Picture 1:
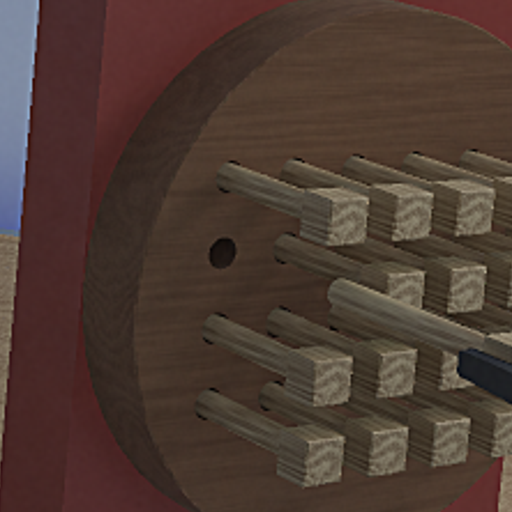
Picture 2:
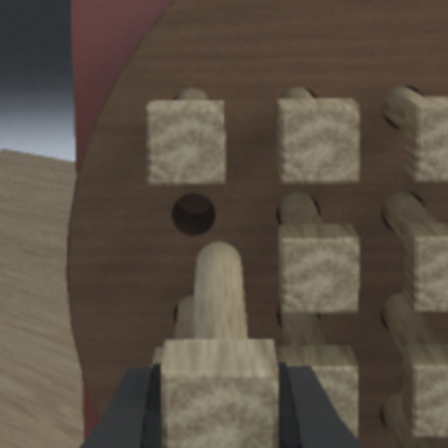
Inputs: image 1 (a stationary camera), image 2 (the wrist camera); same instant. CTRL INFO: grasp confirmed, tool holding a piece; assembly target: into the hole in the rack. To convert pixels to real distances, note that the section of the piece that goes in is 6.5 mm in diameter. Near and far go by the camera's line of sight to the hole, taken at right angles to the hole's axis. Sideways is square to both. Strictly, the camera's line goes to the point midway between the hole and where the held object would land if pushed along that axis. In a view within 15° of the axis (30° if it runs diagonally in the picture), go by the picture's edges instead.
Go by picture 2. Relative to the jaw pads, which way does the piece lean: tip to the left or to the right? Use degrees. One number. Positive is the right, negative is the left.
0

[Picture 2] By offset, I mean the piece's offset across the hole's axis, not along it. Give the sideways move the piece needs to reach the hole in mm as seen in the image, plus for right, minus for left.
-4.4 mm

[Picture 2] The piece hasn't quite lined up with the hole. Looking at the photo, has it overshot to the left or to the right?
It has overshot to the right.

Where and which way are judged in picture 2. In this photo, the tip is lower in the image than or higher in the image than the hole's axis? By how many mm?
0.5 mm higher

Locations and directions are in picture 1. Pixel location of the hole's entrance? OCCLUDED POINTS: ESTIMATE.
(222, 253)

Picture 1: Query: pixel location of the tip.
(337, 291)

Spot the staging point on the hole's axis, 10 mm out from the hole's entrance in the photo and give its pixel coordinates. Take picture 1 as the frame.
(246, 263)

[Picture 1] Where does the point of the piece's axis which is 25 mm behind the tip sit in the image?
(404, 318)

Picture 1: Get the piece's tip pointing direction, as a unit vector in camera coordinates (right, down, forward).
[-0.65, -0.16, 0.75]

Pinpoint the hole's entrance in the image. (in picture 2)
(193, 214)

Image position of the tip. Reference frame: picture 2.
(218, 262)

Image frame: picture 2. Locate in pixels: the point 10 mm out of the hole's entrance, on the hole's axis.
(192, 225)

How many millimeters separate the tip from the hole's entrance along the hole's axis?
40.2 mm

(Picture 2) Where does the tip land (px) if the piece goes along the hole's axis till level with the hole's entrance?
(218, 211)

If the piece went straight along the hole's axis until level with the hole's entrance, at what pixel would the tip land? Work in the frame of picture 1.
(237, 250)

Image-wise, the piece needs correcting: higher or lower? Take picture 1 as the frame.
Lower

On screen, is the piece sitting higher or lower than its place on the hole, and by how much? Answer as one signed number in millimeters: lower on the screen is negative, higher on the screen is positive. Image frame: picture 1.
+2.1 mm

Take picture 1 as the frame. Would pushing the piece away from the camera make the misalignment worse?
Yes
